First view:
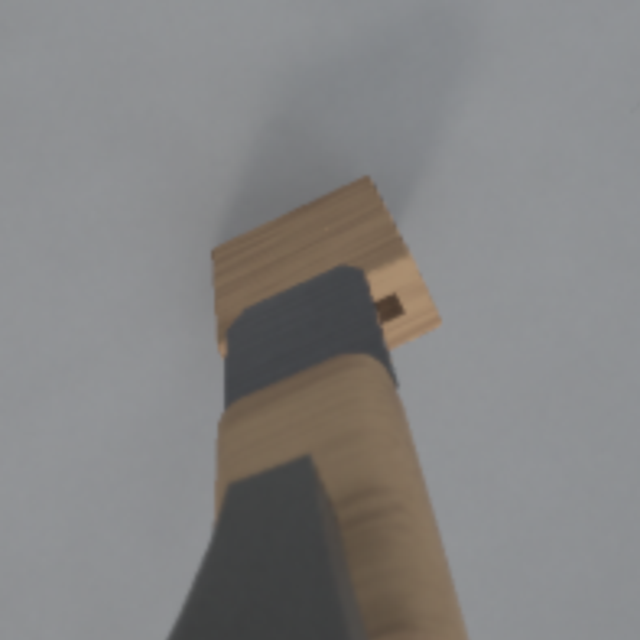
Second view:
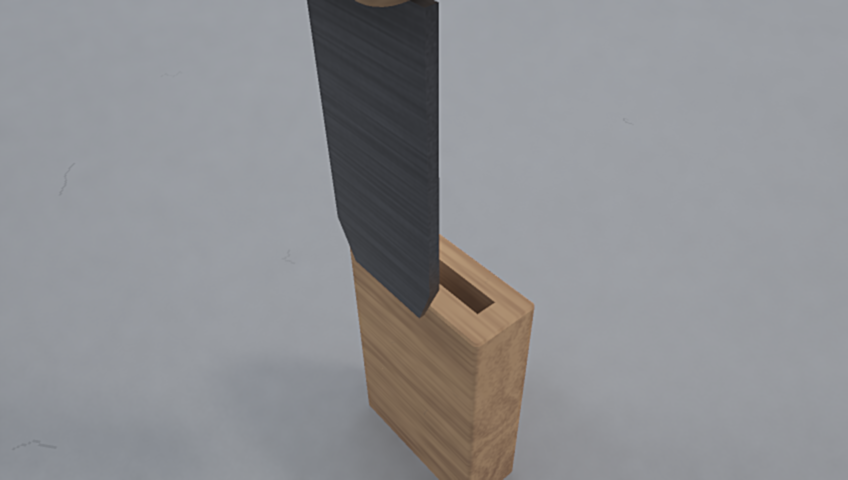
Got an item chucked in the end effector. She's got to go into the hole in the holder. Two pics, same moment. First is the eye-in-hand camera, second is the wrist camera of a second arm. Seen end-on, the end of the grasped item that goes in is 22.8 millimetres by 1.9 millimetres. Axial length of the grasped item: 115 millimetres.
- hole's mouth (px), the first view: (330, 336)
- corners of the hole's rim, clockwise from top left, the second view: (383, 238), (400, 229), (495, 302), (477, 314)
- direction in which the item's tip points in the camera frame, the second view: [0.02, 0.73, 0.69]
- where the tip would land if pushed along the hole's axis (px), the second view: (389, 305)

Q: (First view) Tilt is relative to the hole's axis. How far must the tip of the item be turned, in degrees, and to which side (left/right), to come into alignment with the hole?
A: 2 degrees, left
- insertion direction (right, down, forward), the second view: [0.02, 0.75, 0.66]
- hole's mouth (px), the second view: (436, 268)
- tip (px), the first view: (294, 288)
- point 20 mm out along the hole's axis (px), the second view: (435, 175)

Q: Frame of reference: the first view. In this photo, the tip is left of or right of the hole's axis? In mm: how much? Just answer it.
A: 3.7 mm left
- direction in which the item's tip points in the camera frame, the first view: [0.06, -0.14, 0.99]

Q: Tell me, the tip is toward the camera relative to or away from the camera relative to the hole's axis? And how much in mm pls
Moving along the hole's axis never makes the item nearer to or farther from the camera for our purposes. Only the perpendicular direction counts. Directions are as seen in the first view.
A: 11.0 mm toward

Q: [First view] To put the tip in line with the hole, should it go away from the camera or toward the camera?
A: away

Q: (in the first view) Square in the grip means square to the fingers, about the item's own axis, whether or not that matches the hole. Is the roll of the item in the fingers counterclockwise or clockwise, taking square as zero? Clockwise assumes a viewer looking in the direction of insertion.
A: counterclockwise

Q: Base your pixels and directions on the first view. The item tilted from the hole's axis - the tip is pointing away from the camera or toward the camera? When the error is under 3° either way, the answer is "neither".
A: neither
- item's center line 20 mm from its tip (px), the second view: (380, 190)
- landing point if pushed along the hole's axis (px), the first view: (292, 280)
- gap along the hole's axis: 4.3 mm
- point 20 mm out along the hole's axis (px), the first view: (344, 384)
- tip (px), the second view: (388, 287)
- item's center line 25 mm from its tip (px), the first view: (301, 345)
